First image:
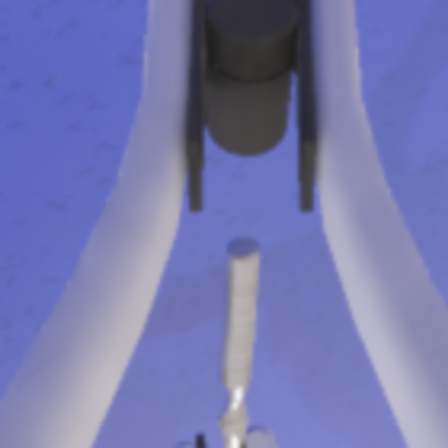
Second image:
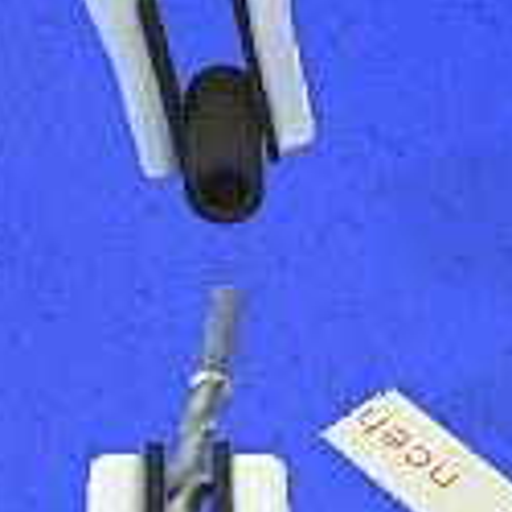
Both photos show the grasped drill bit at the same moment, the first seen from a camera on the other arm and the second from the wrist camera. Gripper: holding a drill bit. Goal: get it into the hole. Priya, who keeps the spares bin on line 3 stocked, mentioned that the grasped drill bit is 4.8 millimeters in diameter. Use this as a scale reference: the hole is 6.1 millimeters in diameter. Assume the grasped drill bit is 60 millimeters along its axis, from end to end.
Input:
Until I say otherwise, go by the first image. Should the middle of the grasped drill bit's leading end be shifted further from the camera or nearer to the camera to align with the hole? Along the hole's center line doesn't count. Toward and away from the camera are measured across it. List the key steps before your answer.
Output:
The first image: leading end at (243, 246), hole at (246, 123)
The second image: leading end at (227, 302), hole at (224, 193)
Let g be the gap along the axis, d the offset away from the first image's camera, and s the offset to the right in the first image
s ≈ 0.6 mm
In the first image it looks 17.1 mm out along the axis: 0.56 g - 0.83 d = 17.1
In the second image it looks 12.6 mm out along the axis: 0.56 g + 0.8 d - 0.21 s = 12.6
Solving: g = 26.6 mm, d = -2.7 mm
Answer: Further
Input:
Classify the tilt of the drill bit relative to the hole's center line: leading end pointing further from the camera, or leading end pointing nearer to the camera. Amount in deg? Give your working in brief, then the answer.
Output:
Leading end at (243, 246)
30 mm back along its center line: (234, 392)
If it were straight, that would be at (237, 340)
The difference has a component of 56.5 px nearer to the camera
At about 6.16 px/mm, that's 56.5 / 6.16 = 9.2 mm
Its rear end leans asin(9.2 / 30) = 18° that way, so its leading end points further from the camera
Answer: 18° further
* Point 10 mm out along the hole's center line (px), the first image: (244, 165)
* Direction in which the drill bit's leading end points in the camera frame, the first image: [0.06, -0.85, -0.53]
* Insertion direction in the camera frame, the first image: [0.05, -0.65, -0.76]
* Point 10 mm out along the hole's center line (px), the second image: (226, 238)
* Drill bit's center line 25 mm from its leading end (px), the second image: (211, 386)
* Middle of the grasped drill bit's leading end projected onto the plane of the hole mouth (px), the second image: (224, 174)
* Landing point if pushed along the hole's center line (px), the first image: (250, 141)
